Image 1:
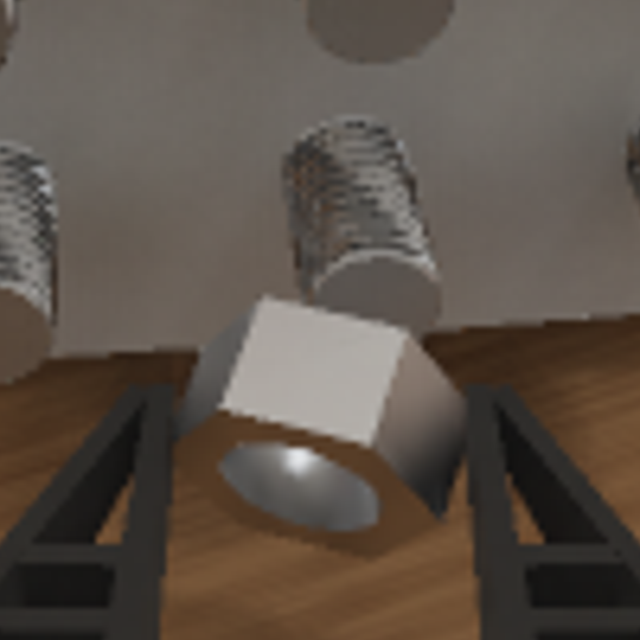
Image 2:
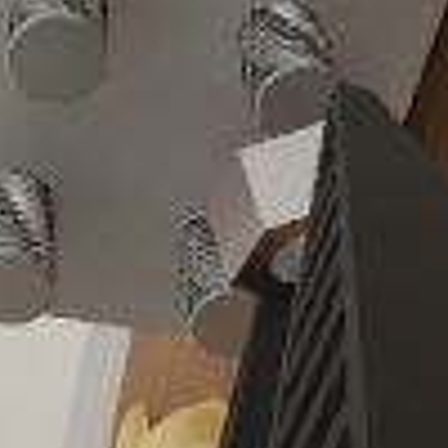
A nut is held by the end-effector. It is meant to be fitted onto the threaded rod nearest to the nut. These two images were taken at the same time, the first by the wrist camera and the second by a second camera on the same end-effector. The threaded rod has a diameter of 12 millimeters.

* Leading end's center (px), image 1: (338,377)
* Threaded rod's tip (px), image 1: (374,308)
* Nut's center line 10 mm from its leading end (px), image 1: (301,486)
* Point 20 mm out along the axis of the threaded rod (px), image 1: (409,480)
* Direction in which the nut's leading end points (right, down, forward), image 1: [0.29, -0.79, 0.54]
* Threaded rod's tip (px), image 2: (303,108)
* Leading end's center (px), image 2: (298,175)
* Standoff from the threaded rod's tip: 0.009 m
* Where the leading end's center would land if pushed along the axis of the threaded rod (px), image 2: (286,137)
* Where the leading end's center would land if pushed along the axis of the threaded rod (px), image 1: (325,303)
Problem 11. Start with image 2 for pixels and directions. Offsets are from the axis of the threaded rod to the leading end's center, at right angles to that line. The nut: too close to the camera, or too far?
Too far
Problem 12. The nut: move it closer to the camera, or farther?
Closer
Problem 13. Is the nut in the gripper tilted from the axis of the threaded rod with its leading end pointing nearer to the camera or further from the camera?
Nearer
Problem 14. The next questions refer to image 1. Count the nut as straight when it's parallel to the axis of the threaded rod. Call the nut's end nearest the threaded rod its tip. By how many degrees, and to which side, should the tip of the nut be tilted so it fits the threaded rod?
25° to the left
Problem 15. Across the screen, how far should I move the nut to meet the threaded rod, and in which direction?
4 mm to the right
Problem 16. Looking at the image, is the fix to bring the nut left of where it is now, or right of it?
The fix is to bring it right.
